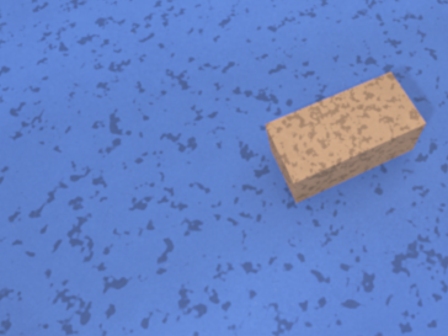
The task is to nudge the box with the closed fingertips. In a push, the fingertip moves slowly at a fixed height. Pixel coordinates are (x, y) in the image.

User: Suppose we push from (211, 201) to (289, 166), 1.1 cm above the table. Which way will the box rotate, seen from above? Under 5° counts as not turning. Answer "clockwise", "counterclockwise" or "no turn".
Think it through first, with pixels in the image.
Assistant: In the image, it goes mostly right.
The center of mass is at (343, 137). Projected to the push's height, it's at (342, 142).
The push's line passes through the center of mass.
Pushing right, through the center of mass, slides it with almost no turn.
Answer: no turn
